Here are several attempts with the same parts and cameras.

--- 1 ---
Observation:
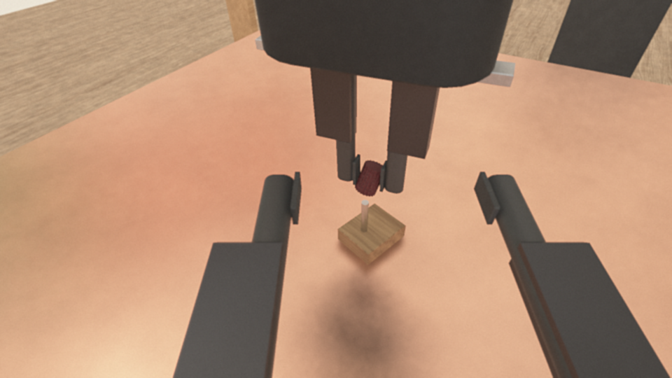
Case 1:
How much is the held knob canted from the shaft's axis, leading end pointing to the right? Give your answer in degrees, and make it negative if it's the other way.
-19

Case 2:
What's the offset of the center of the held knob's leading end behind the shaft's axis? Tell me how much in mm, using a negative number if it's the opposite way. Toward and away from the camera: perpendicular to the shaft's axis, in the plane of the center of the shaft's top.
-1.2

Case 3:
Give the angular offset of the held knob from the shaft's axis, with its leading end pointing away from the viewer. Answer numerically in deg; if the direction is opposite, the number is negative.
-13

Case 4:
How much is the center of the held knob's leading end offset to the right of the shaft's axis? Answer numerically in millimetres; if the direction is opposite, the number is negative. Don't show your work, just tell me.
-0.4
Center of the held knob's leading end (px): [365, 190]
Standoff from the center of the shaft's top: 12.8 mm

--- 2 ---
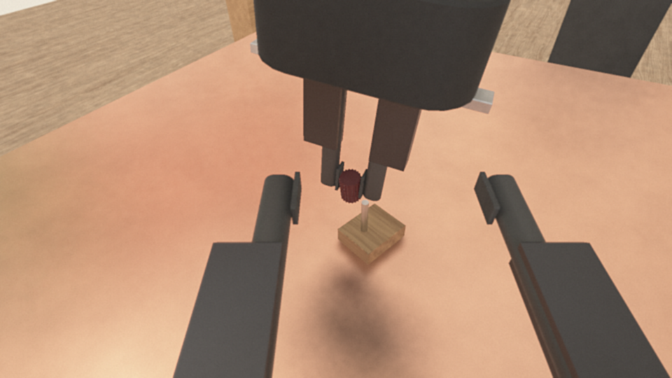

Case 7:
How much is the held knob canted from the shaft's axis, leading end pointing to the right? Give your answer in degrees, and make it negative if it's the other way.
2

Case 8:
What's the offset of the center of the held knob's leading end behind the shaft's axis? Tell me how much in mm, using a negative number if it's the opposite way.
3.4

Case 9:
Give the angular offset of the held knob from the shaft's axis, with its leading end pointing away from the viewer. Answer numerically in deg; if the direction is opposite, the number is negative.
9

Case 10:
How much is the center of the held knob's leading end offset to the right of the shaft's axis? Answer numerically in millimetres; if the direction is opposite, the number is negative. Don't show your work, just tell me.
-9.8
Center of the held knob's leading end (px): [351, 194]
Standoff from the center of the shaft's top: 3.7 mm

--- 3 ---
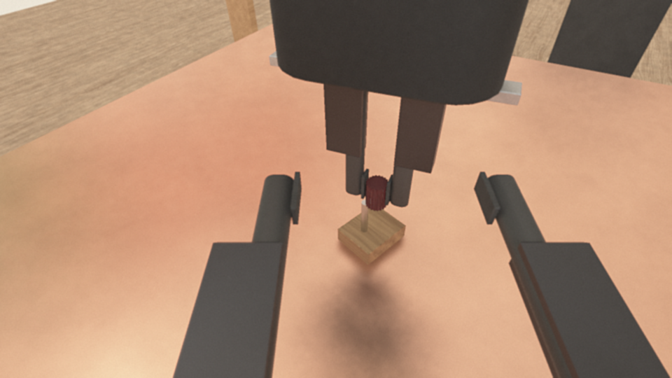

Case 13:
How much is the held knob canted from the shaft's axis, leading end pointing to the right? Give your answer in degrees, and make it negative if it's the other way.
0

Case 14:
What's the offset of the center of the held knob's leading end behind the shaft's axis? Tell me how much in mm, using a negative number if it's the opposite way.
-3.4

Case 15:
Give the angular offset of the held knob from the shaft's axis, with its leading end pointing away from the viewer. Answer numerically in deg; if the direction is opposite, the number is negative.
0

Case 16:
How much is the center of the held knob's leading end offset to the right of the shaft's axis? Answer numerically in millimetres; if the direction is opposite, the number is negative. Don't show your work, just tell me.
7.7
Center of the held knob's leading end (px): [376, 203]
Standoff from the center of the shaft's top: 3.0 mm

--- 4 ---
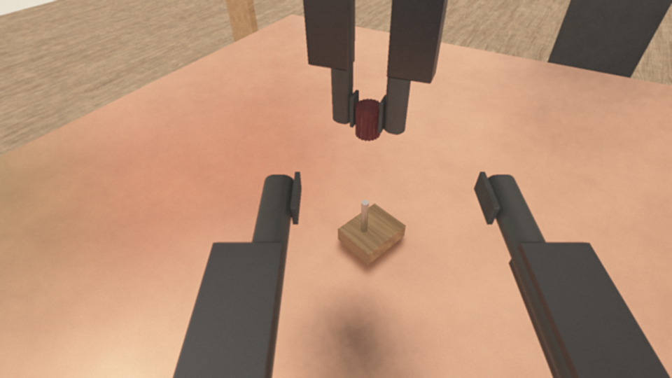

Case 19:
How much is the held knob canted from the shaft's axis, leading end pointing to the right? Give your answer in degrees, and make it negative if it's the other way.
0

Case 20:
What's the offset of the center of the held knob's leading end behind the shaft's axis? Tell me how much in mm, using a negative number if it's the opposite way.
0.0

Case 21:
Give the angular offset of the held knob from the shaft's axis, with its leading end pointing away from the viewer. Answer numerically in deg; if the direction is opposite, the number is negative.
0

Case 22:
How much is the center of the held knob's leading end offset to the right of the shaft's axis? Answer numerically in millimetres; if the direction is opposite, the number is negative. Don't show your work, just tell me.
0.0
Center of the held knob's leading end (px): [367, 134]
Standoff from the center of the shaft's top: 57.9 mm

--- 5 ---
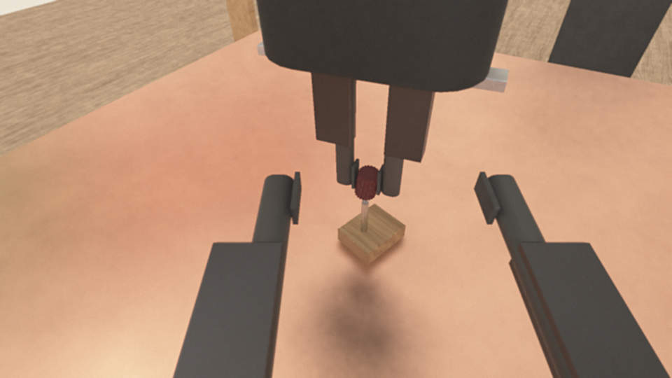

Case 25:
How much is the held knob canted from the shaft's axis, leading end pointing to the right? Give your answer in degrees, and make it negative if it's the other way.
-8

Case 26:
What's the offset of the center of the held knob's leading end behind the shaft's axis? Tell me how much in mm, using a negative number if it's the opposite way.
1.5

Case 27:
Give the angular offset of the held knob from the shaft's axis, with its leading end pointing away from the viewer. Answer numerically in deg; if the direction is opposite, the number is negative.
4

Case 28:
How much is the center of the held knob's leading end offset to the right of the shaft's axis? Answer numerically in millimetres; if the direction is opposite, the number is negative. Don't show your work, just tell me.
-0.3
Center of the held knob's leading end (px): [365, 192]
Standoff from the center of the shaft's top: 8.0 mm

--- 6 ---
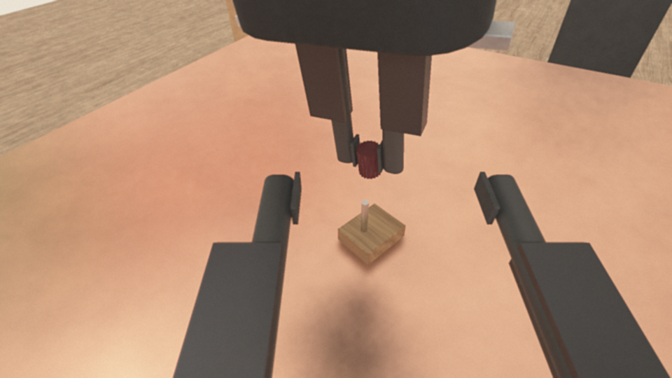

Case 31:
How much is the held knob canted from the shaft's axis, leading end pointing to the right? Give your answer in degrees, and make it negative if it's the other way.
5

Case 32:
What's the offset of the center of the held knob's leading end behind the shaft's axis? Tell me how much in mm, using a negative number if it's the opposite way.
-1.5

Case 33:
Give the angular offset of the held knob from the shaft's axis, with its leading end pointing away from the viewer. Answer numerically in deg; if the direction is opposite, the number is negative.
5

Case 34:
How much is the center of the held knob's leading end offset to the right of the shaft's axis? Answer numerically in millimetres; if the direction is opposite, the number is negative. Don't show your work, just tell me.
2.6
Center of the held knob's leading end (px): [370, 171]
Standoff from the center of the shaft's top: 30.3 mm

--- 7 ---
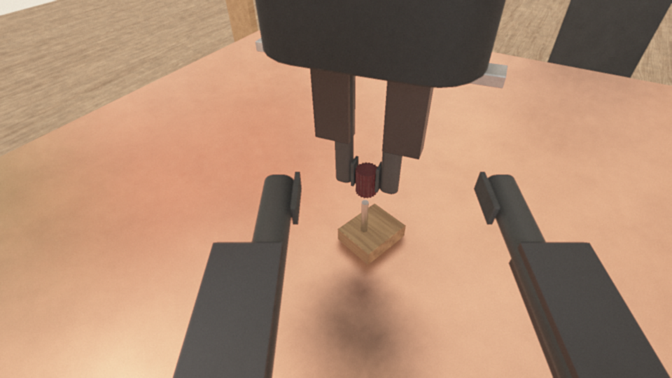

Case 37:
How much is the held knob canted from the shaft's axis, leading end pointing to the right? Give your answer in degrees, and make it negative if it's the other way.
0

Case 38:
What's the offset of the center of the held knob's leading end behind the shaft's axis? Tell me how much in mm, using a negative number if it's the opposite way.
1.5

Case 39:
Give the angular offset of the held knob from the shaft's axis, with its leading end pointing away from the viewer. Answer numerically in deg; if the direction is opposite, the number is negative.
0

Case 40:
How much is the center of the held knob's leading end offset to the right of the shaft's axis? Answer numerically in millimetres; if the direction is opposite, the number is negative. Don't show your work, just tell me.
0.5
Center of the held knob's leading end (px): [366, 190]
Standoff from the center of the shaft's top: 9.6 mm
